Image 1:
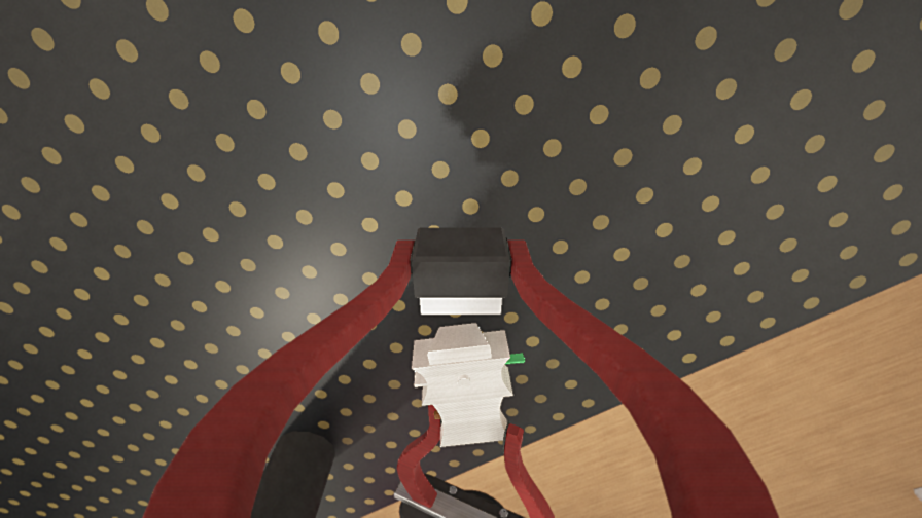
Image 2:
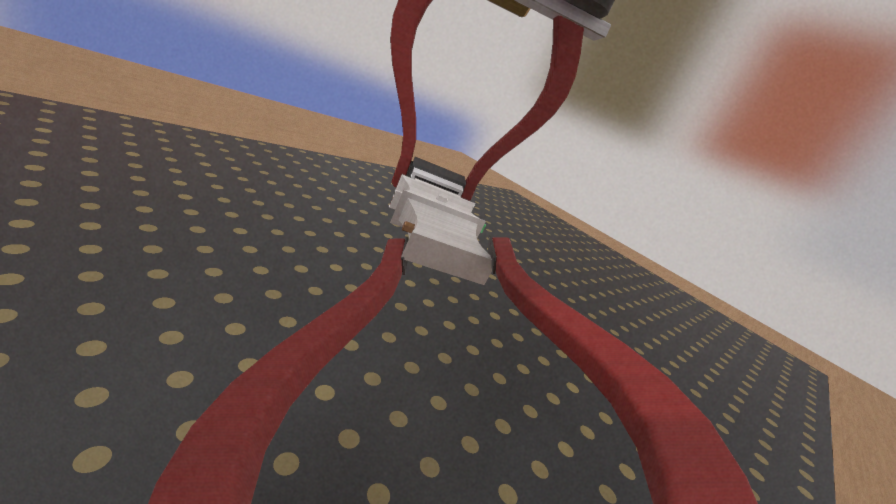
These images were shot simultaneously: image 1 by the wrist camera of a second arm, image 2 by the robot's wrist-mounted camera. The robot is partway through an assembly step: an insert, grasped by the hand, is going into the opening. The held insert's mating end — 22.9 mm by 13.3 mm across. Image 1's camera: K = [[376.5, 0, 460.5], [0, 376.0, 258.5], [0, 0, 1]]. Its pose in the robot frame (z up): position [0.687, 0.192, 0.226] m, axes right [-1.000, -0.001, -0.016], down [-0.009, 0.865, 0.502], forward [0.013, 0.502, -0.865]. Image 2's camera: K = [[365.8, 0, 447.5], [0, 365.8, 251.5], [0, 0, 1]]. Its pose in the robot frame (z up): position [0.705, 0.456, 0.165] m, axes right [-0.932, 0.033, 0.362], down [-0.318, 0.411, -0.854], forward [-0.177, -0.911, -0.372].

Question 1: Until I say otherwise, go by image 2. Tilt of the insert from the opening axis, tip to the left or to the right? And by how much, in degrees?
Left, 7.6°
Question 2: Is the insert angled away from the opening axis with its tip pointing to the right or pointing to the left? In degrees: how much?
Left, 7.6°
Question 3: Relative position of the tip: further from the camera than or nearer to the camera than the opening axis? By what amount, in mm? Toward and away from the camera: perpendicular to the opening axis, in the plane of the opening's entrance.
Nearer, 4 mm
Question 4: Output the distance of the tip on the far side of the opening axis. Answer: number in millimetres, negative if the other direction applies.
-4
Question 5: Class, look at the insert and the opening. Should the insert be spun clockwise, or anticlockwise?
anticlockwise
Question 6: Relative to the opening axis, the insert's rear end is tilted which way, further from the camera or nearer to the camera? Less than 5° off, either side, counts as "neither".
neither
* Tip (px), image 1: (457, 336)
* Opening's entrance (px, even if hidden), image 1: (461, 297)
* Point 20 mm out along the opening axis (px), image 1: (461, 336)
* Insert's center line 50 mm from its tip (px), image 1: (472, 420)
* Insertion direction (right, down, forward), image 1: [0.00, -0.82, -0.57]
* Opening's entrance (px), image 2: (432, 196)
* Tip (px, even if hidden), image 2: (432, 199)
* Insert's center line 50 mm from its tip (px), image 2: (446, 247)
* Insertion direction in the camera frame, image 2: [0.00, -0.48, 0.88]
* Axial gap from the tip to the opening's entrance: 16 mm
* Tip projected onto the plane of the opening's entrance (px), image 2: (433, 188)
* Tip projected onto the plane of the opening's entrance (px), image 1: (457, 305)
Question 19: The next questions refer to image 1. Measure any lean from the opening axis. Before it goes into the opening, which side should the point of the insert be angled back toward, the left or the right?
It should be angled back toward the right.
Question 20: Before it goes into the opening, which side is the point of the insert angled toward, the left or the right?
It's angled toward the left.
